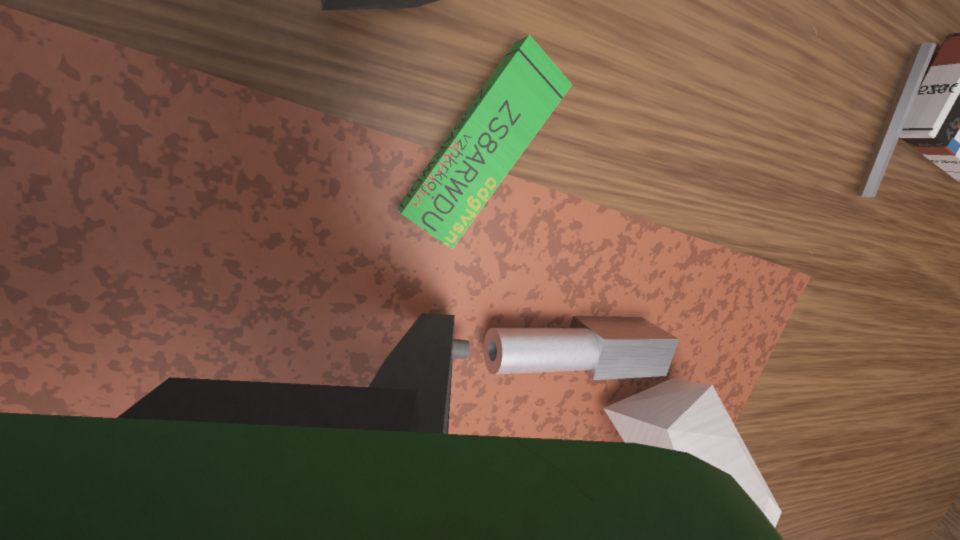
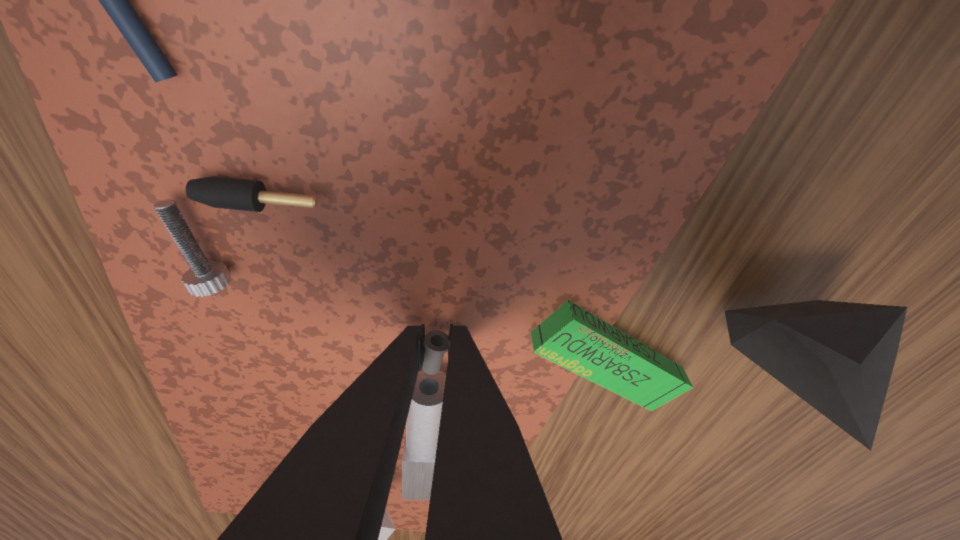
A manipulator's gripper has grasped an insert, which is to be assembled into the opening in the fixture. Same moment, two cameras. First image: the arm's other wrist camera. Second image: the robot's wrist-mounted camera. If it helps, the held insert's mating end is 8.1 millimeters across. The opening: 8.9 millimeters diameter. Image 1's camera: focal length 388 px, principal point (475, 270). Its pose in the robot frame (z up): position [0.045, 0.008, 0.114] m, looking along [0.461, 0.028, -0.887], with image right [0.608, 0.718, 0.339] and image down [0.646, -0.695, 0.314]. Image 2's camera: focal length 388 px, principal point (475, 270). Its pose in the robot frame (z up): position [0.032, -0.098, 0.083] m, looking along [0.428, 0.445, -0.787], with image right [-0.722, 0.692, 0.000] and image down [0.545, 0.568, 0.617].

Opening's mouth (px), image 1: (492, 351)
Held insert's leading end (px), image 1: (465, 349)
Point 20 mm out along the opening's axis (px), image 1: (448, 351)
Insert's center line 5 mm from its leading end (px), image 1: (455, 348)
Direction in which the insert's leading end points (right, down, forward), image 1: [0.90, 0.17, 0.41]
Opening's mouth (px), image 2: (429, 386)
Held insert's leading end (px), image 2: (430, 366)
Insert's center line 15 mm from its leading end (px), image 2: (436, 344)
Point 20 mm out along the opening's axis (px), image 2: (431, 357)
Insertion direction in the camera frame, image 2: [-0.12, 0.78, 0.61]
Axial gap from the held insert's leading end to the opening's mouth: 11.6 mm
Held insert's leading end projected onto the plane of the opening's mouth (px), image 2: (429, 383)
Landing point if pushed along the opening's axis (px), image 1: (490, 349)

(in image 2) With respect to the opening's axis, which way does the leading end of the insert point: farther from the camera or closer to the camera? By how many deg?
0 degrees

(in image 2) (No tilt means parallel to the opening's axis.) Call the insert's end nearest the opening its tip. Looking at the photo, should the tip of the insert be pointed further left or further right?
It should be pointed further right.

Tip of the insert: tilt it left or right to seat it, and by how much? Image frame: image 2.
Right by 7°

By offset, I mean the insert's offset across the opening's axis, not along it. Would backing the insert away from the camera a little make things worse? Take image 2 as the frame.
Yes

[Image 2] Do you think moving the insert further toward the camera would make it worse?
No
